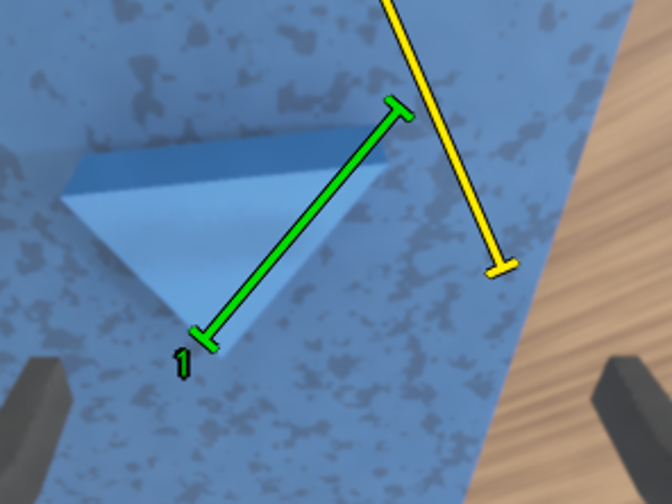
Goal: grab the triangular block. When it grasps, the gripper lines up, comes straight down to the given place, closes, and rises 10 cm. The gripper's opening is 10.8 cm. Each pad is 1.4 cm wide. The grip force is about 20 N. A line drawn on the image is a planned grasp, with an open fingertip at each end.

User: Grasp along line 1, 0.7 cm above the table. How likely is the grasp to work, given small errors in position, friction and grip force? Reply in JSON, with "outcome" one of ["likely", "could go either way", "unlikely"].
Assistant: {"outcome": "likely"}
